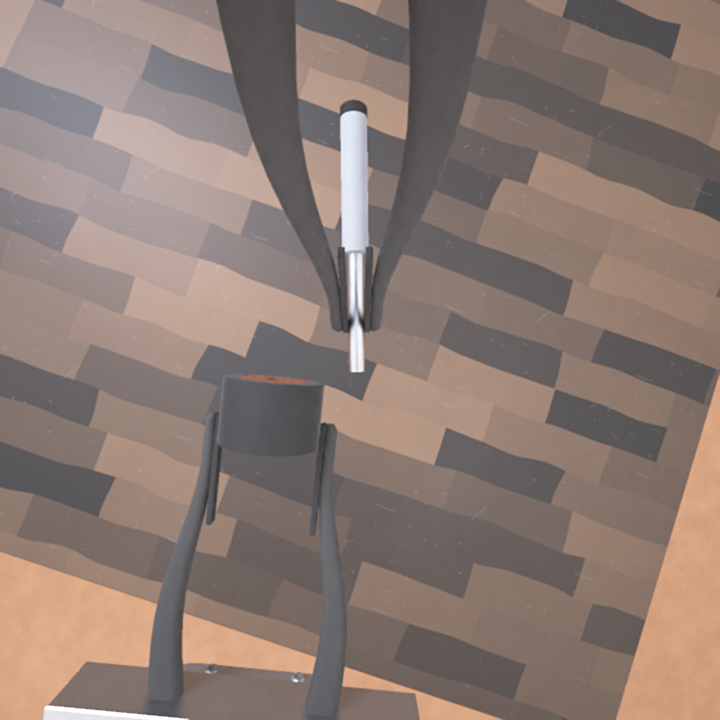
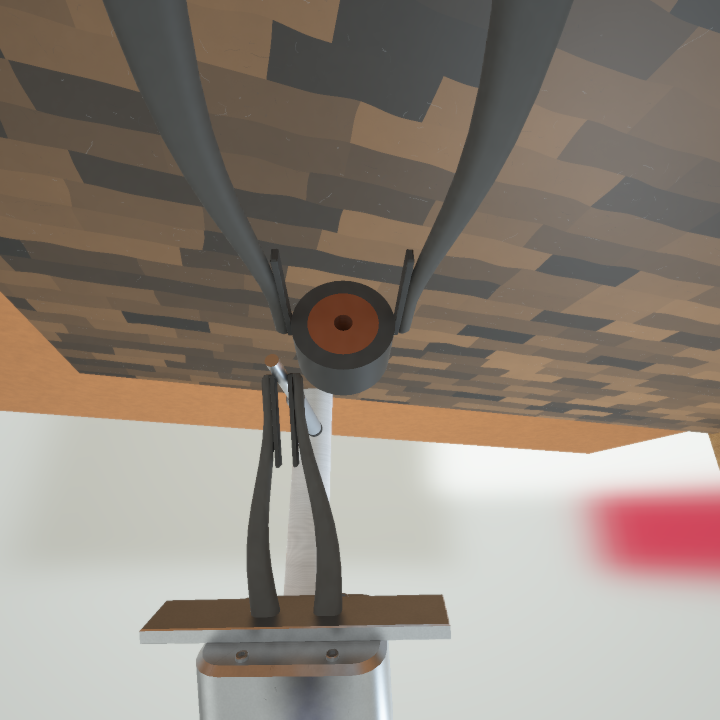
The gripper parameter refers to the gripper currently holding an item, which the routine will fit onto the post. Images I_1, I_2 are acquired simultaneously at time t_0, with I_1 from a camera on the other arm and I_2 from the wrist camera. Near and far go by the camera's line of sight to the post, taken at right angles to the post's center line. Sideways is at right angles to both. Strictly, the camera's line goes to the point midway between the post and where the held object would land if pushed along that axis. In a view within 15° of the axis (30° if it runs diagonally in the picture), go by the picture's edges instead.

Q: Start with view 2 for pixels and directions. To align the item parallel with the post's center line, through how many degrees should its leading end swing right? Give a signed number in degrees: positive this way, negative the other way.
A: 6
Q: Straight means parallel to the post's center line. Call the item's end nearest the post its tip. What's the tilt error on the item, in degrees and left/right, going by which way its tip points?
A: 6° left
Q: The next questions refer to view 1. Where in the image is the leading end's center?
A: [275, 379]
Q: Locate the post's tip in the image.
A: [356, 371]
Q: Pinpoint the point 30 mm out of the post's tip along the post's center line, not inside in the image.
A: [357, 459]
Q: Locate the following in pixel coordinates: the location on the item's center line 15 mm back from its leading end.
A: [270, 423]
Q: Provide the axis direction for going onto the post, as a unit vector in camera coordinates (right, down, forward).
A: [-0.01, -1.00, -0.01]
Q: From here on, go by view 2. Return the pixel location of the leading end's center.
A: [343, 353]
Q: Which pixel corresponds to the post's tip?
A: [271, 360]
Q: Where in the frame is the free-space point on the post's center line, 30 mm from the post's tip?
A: [245, 318]
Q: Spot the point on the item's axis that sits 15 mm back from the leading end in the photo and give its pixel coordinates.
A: [343, 333]
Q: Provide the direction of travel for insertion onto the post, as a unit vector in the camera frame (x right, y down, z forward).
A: [0.08, 0.44, 0.89]
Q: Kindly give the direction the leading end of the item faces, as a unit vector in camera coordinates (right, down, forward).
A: [-0.03, 0.45, 0.89]
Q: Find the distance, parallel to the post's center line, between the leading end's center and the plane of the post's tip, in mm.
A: 2 mm
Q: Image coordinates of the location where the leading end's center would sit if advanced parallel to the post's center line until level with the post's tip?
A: [344, 356]
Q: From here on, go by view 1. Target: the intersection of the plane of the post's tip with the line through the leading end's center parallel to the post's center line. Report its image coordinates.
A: [275, 372]
